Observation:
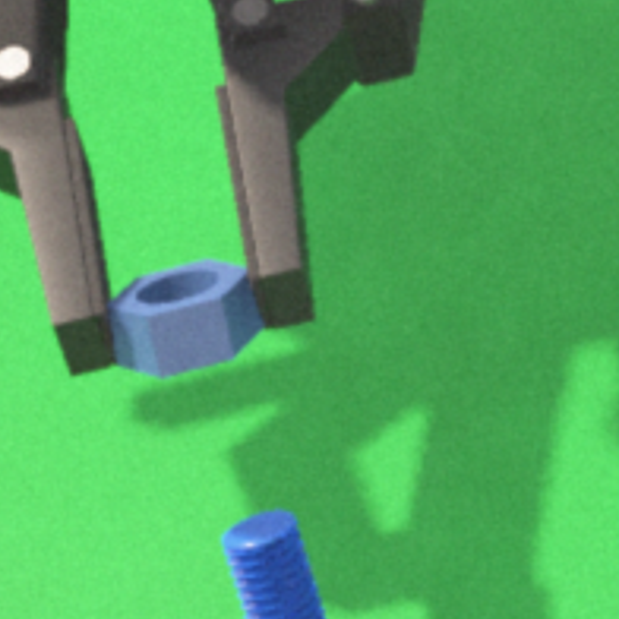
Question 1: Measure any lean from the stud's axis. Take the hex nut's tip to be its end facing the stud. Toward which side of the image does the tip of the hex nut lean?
Left

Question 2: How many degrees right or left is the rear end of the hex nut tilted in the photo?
4° right.

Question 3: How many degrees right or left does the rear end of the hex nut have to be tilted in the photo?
4° left.

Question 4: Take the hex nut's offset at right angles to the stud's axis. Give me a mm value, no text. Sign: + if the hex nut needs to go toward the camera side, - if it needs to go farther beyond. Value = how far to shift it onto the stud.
-4

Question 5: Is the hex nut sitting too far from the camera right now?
No

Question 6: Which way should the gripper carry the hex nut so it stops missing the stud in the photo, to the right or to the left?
It should carry it to the right.

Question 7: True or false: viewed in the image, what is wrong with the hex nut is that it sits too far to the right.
False

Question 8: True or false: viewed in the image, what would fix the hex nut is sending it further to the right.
True
